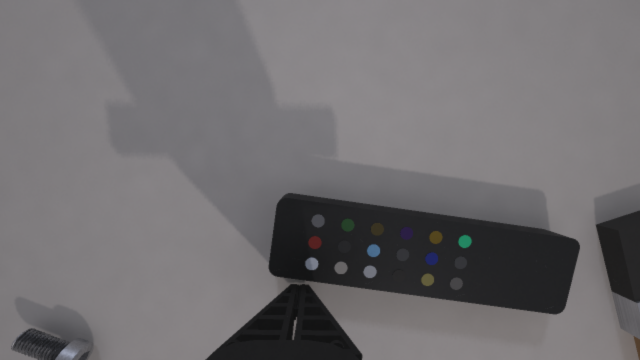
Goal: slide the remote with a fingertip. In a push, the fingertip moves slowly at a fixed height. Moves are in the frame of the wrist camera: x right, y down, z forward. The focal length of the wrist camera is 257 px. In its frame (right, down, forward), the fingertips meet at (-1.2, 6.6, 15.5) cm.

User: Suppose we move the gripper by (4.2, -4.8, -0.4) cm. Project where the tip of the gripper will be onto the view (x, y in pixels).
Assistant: (370, 209)

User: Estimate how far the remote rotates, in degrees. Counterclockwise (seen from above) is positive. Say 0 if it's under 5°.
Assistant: -29

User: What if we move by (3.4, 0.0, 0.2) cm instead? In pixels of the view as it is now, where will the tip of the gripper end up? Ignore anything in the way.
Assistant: (355, 288)

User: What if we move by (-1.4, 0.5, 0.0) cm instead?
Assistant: (275, 298)
